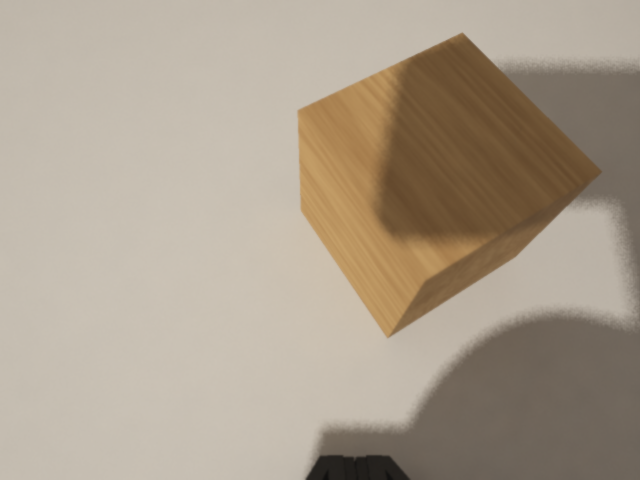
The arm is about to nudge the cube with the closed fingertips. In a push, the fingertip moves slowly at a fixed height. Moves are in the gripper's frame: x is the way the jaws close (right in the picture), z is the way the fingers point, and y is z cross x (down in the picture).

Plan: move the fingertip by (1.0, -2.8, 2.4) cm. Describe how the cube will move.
It slides along with almost no turn.

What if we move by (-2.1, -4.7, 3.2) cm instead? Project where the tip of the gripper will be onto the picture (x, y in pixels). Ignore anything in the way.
(267, 218)
